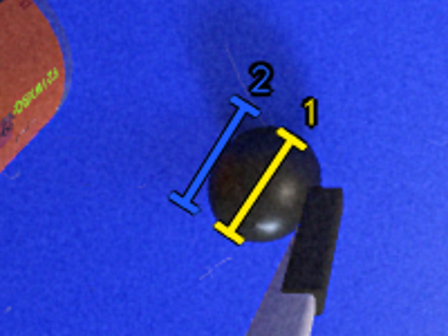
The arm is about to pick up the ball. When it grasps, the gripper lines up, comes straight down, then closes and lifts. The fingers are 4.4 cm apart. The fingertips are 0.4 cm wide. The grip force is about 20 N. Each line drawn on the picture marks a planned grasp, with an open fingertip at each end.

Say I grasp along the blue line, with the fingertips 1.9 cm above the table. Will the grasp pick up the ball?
No
